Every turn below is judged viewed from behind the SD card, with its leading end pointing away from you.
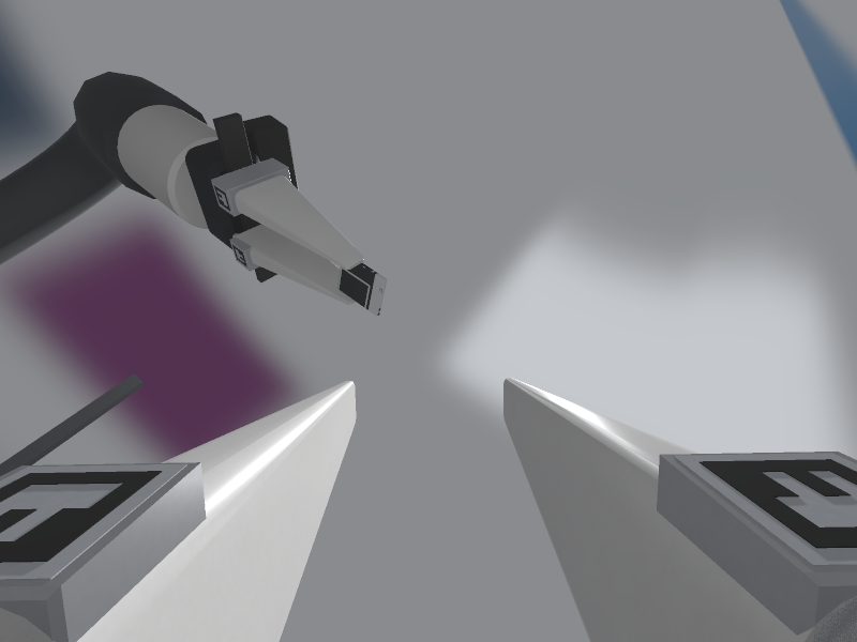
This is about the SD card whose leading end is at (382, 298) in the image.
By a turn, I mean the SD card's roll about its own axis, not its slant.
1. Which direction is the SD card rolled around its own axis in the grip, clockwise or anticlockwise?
anticlockwise
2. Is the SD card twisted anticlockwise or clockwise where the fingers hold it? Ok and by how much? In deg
anticlockwise, 13 deg
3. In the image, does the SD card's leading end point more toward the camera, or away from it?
toward
